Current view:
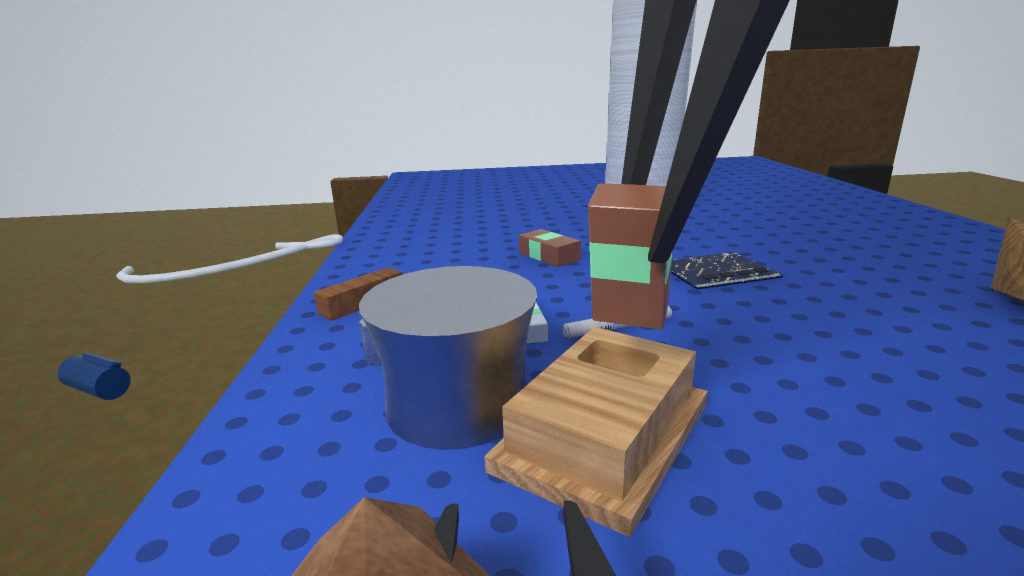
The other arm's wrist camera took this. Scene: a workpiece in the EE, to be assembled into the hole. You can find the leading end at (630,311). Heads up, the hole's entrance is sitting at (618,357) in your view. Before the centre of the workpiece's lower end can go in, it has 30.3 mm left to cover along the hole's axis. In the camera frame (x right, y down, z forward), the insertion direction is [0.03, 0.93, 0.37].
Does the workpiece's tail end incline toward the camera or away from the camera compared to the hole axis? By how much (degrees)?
Toward, 14°

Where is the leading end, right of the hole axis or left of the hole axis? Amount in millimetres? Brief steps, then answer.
Leading end at (630,311), hole at (618,357)
Gap along the axis ≈ 30.3 mm
Pushed straight in, it lands at (626,382)
Its miss has a component of 9.9 px right
Scale that way ≈ 2.52 px/mm
Offset = 9.9 / 2.52 = 3.9 mm
So: Right, 3.9 mm

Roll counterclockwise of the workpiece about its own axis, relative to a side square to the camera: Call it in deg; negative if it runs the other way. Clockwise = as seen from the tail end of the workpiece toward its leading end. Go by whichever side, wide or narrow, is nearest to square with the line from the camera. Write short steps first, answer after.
Across its leading end, its midline runs from (596,307) to (666,315)
Square to the camera, that would run from (595,310) to (666,312)
So it's rolled about 9° clockwise
So: -9

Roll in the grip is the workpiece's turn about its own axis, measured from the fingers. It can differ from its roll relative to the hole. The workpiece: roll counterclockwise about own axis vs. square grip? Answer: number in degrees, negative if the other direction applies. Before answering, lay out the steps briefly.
Across its leading end, its midline runs from (596,307) to (666,315)
Square in the fingers, that would run from (597,319) to (663,303)
So it's rolled about 32° clockwise
So: -32

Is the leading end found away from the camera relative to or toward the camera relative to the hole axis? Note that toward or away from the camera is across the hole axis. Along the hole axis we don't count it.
Toward

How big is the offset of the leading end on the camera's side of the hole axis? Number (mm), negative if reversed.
+19.3

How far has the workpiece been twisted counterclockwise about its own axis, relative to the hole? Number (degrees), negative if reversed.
+13
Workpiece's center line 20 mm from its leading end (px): (631,266)
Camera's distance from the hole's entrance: 23.4 cm
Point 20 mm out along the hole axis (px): (620,314)
